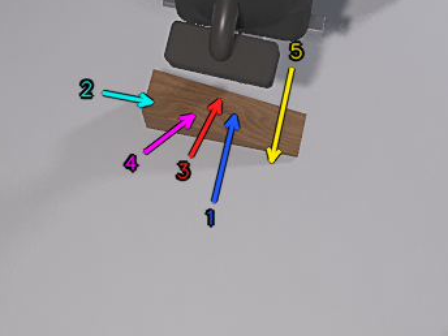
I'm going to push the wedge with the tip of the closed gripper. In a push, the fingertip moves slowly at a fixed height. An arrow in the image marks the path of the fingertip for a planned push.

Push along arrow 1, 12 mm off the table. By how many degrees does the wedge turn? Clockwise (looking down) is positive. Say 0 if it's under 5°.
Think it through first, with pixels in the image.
The push goes from (214, 200) to (234, 116).
In the image, it goes mostly up.
The center of mass is at (205, 112).
The push's line passes right of the center of mass.
Pushing up, right of the center of mass, turns it counterclockwise.
Answer: -28
